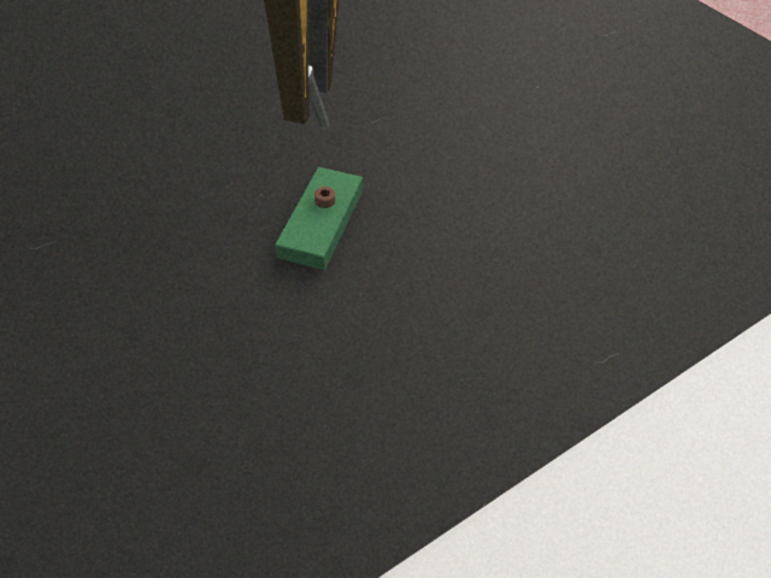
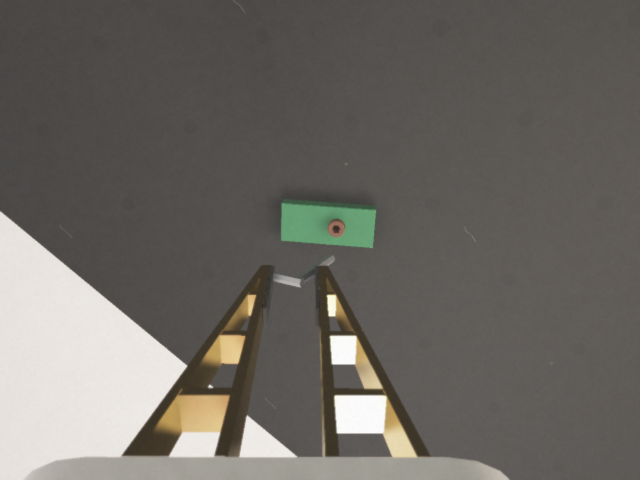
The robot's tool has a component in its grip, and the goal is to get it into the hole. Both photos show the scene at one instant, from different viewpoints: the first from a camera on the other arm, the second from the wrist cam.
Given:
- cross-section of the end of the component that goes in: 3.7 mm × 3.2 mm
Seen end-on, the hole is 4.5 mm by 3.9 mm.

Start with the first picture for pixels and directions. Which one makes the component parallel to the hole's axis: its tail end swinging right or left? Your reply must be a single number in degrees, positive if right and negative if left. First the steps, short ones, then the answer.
Tip at (325, 126)
20 mm back along its center line: (313, 92)
If it were straight, that would be at (322, 78)
The difference has a component of 9.6 px left
At about 2.95 px/mm, that's 9.6 / 2.95 = 3.3 mm
Its tail end leans asin(3.3 / 20) = 9° that way, so its tip points right
So: 9
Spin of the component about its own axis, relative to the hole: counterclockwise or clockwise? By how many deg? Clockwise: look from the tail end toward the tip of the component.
Hard to tell from this view: somewhere between 24° clockwise and 8° counterclockwise. I'd look again from closer, or from another side.
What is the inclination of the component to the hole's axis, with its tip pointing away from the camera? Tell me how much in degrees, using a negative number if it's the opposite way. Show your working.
If it were straight, the component would be seen about 52° from end-on
It's seen about 35° from end-on
Its tail end leans 52 - 35 = 17° towards the camera, so its tip points away from the camera
So: 17
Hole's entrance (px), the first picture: (324, 192)
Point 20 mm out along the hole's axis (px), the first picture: (321, 154)
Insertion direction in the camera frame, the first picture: [-0.03, 0.61, 0.79]
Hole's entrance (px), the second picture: (336, 229)
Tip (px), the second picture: (331, 258)
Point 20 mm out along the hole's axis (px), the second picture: (332, 243)
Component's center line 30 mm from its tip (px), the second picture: (297, 281)
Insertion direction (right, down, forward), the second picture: [0.12, -0.32, 0.94]
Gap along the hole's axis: 33.5 mm
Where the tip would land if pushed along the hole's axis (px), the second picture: (337, 232)
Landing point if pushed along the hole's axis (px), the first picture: (329, 192)
